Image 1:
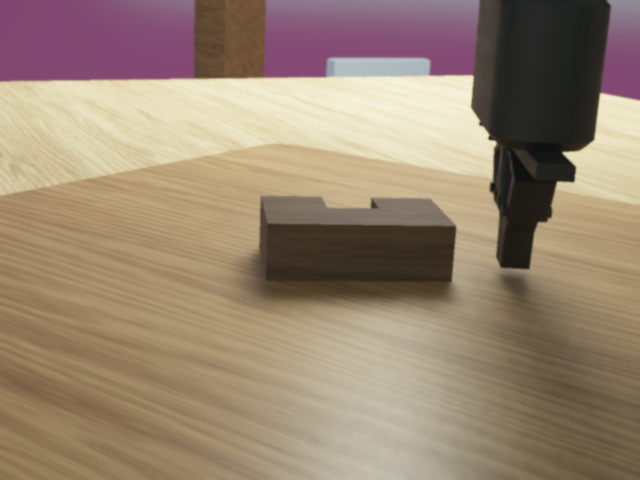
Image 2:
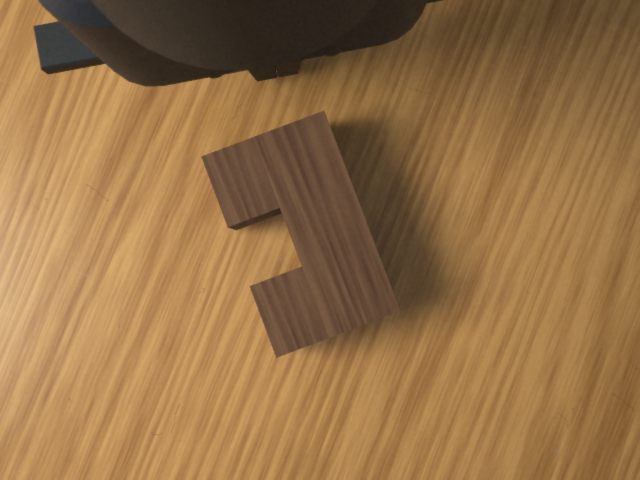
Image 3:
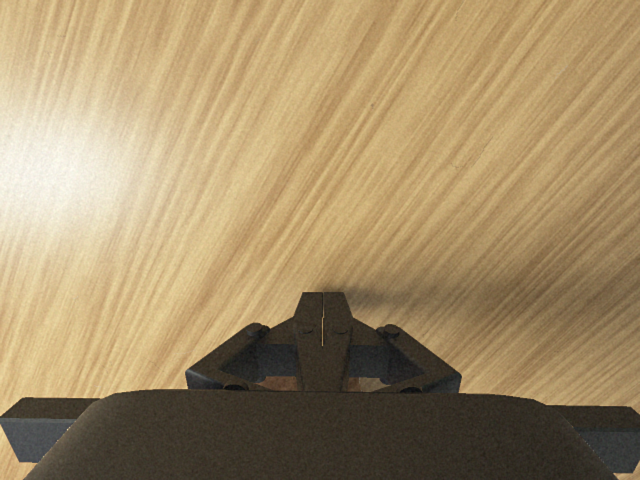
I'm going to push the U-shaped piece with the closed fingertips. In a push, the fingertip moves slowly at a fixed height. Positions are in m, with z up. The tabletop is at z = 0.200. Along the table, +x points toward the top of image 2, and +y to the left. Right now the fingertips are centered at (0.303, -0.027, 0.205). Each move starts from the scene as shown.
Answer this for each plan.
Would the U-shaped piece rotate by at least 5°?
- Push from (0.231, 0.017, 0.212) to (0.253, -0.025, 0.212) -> Yes.
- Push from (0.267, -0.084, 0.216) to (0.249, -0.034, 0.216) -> Yes.
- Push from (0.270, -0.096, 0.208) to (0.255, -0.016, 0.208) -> Yes.
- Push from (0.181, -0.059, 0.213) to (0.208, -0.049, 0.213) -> No.
